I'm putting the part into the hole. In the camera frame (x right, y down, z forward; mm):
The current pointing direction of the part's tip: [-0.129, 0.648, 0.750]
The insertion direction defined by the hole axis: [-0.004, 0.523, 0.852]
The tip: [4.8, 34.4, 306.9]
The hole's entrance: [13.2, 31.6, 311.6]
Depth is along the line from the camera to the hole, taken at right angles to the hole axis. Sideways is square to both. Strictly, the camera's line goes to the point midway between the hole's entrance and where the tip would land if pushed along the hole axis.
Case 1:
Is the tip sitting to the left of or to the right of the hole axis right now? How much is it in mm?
8.0 mm left
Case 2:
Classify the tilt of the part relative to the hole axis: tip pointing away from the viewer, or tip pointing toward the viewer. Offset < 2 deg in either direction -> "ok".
toward
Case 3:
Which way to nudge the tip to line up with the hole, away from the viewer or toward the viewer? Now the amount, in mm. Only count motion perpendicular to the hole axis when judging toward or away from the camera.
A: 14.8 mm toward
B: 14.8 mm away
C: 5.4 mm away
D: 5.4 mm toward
C
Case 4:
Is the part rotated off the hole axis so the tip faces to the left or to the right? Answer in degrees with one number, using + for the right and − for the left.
-6
